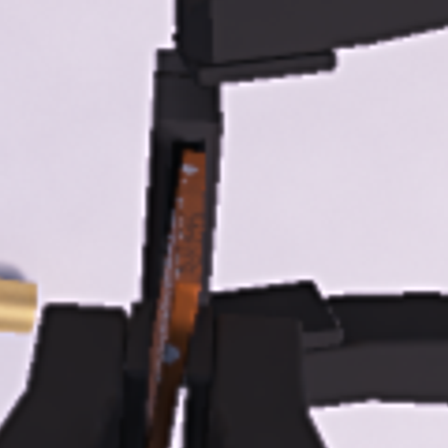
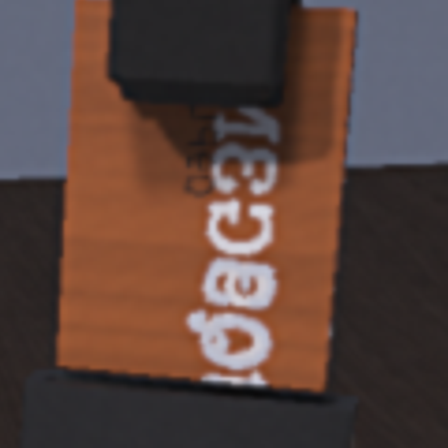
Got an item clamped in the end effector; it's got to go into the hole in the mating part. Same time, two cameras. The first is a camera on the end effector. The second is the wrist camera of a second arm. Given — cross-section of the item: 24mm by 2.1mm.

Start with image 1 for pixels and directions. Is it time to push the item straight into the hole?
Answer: No. Roll the item 5° counterclockwise, as seen from its tail end. Then guide it straight in.
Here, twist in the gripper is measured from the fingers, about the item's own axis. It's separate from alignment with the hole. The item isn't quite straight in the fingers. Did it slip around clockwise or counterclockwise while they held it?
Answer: It slipped around clockwise, 5 degrees.
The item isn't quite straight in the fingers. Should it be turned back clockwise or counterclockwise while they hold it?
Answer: It should be turned back counterclockwise, 5 degrees.
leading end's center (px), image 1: (176, 262)
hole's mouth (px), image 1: (177, 257)
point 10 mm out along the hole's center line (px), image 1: (176, 297)
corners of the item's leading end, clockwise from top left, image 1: (184, 150), (205, 153), (168, 369), (148, 366)
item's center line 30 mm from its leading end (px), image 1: (166, 397)
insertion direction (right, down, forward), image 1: [0.06, -0.44, 0.90]
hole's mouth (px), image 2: (191, 389)
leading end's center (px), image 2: (190, 378)
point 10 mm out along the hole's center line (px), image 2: (199, 276)
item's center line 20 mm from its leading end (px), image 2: (205, 147)
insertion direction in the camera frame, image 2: [-0.05, 0.96, 0.29]
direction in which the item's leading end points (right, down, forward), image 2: [-0.05, 0.96, 0.27]
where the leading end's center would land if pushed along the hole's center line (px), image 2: (189, 388)
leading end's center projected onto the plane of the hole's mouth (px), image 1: (176, 259)
